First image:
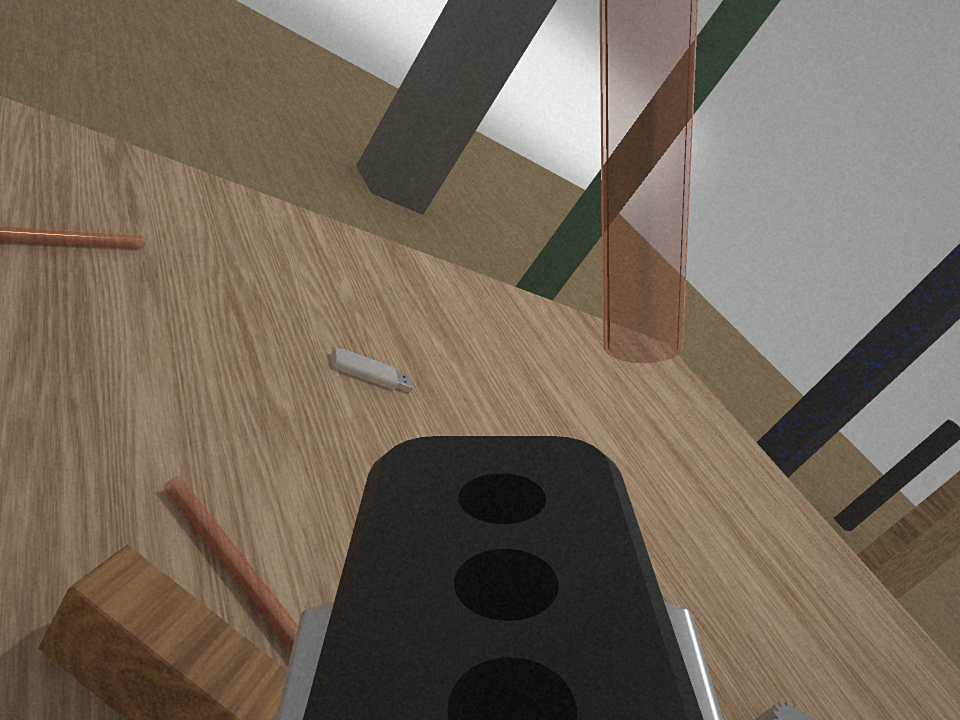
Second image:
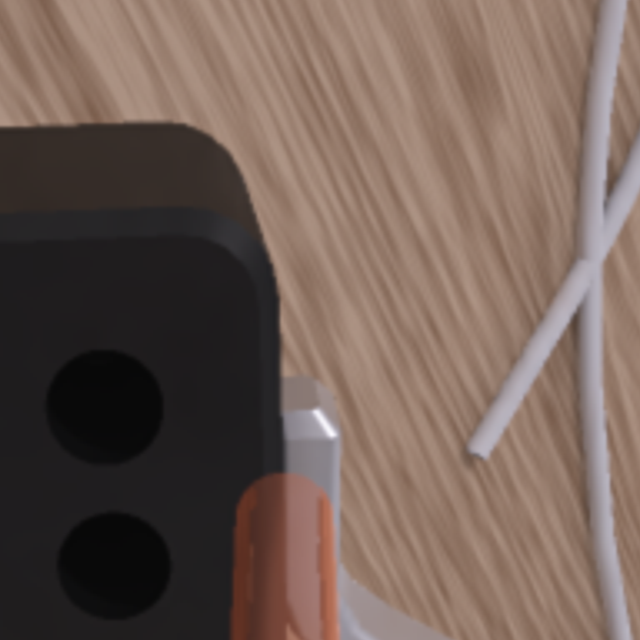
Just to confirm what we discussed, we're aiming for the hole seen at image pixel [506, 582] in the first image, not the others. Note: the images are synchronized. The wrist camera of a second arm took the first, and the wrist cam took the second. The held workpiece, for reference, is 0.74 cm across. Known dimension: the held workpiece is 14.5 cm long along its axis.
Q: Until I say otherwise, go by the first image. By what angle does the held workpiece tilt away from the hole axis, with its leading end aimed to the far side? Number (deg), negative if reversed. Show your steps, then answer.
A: If it were straight, the held workpiece would be seen about 68° from end-on
It's seen about 65° from end-on
Its back end leans 68 - 65 = 3° to the near side, so its leading end points to the far side
Answer: 3

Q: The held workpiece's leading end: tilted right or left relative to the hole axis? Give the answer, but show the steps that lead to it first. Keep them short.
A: Leading end at (642, 345)
20 mm back along its center line: (646, 127)
If it were straight, that would be at (664, 125)
The difference has a component of 19.3 px left
At about 12.27 px/mm, that's 19.3 / 12.27 = 1.6 mm
Its back end leans asin(1.6 / 20) = 5° that way, so its leading end points right
Answer: right

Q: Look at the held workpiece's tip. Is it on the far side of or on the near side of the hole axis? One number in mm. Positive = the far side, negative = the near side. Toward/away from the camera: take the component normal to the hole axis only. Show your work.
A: The first image: leading end at (642, 345), hole at (506, 582)
The second image: leading end at (284, 519), hole at (114, 566)
Let g be the gap along the axis, d the offset away from the first image's camera, and s the offset to the right in the first image
s ≈ 11.3 mm
In the first image it looks 21.9 mm out along the axis: 0.75 g + 0.65 d - 0.07 s = 21.9
In the second image it looks -2.8 mm out along the axis: 0.35 g - 0.92 d + 0.15 s = -2.8
Solving: g = 19.6 mm, d = 12.3 mm
Answer: 12.3
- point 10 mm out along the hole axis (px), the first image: (507, 491)
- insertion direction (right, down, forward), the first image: [0.00, 0.92, 0.40]
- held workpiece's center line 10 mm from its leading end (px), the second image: (285, 572)
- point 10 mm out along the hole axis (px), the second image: (117, 610)
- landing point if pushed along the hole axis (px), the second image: (264, 439)
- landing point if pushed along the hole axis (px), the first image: (625, 514)
